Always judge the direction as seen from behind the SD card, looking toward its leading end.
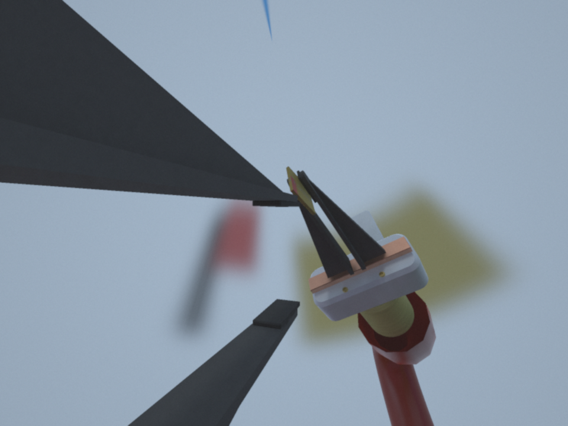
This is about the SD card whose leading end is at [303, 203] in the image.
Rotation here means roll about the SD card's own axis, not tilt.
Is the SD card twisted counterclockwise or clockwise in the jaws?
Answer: clockwise
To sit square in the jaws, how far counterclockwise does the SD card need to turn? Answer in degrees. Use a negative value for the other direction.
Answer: 7
